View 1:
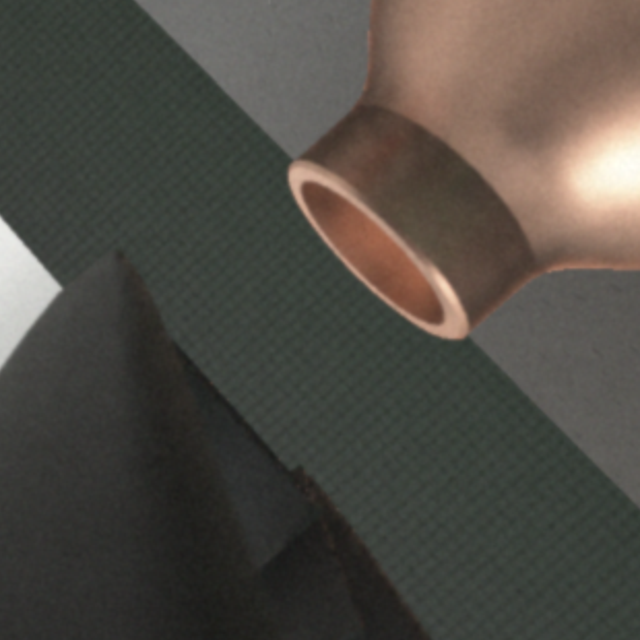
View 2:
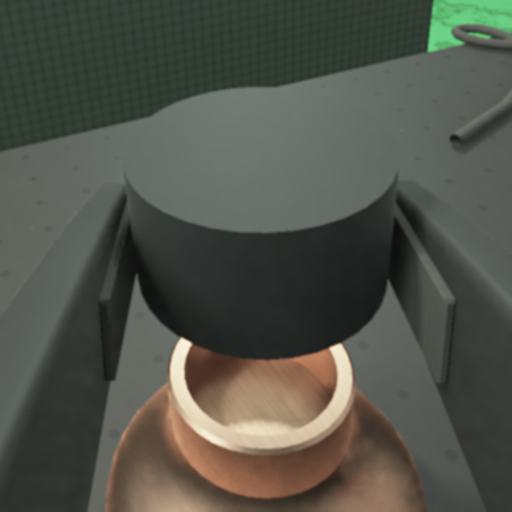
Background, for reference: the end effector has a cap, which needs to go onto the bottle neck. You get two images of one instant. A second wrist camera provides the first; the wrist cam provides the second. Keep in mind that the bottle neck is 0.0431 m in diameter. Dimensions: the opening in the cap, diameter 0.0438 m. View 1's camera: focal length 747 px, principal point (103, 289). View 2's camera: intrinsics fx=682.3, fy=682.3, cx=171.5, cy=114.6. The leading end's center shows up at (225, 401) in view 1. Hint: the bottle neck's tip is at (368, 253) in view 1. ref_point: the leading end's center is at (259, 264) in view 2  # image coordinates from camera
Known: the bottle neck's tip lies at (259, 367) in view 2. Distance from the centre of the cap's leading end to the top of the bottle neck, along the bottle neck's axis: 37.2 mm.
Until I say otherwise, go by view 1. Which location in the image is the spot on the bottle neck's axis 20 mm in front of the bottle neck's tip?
(285, 326)

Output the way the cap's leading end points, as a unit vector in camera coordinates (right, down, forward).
[0.74, -0.67, -0.05]

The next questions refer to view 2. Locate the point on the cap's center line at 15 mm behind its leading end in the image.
(258, 201)

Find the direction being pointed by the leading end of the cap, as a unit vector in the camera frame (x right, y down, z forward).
[0.07, 0.88, 0.48]

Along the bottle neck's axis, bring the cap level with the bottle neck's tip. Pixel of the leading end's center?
(262, 393)

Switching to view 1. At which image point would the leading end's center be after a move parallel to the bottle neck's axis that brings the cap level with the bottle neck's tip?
(387, 258)

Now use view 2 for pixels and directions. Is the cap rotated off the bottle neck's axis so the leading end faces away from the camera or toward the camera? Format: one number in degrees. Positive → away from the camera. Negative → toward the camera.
0

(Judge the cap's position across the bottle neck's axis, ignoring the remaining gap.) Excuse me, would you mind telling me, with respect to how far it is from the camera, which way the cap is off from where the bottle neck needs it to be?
Too near the camera

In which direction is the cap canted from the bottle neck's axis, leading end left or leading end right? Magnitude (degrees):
0°
